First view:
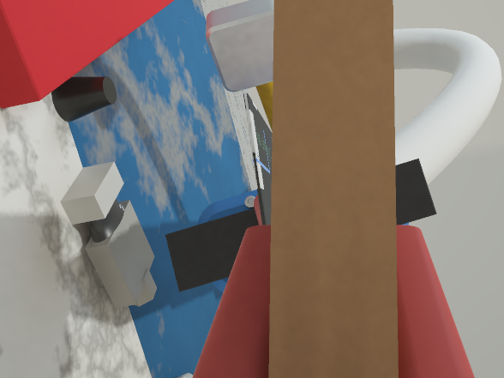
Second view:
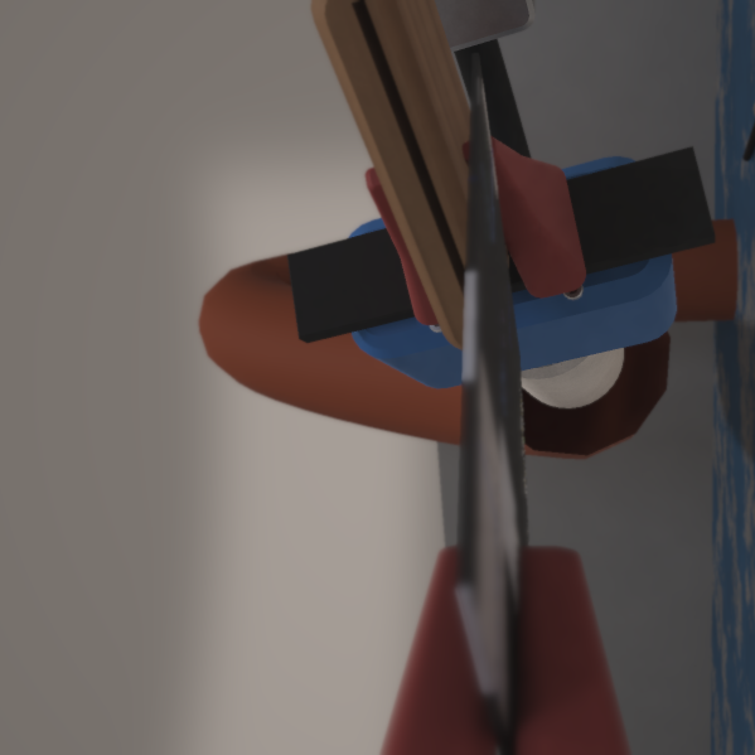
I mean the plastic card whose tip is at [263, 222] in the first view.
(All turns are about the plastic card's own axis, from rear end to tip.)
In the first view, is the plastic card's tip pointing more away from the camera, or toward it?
toward
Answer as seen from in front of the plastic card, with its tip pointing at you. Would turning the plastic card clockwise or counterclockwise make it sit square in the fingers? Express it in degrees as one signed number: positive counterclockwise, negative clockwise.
+7
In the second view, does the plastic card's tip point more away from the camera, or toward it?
away
